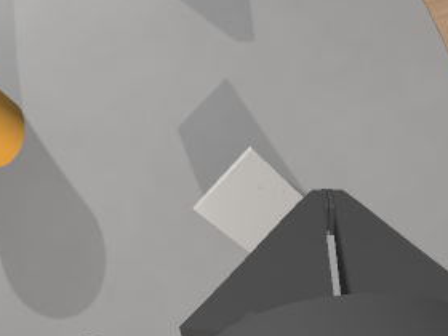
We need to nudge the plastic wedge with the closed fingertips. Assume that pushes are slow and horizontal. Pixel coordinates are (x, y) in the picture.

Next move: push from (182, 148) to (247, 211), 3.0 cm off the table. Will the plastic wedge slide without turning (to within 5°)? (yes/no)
no
